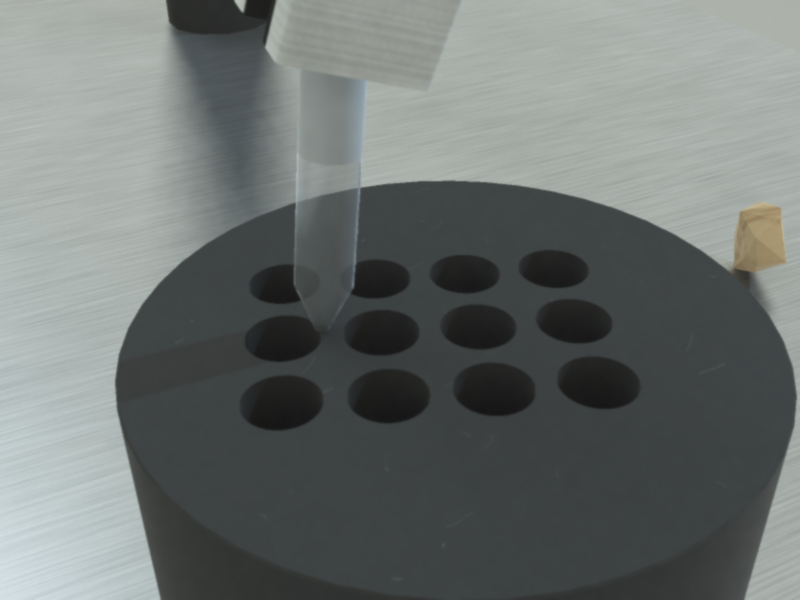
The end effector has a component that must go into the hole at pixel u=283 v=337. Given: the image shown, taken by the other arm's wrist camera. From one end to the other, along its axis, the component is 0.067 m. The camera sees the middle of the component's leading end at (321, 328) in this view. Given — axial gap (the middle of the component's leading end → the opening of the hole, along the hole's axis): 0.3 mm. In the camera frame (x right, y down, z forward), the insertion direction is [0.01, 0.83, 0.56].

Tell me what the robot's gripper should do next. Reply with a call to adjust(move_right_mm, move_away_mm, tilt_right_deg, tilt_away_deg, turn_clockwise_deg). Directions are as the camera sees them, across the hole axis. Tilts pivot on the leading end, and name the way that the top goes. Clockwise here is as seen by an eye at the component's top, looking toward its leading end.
adjust(-6.7, -1.5, -6, -2, 0)
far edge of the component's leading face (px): (321, 323)
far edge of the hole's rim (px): (281, 315)
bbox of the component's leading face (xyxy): [314, 324, 329, 332]
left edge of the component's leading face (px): (314, 328)
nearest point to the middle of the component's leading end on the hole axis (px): (283, 336)
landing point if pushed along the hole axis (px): (321, 329)
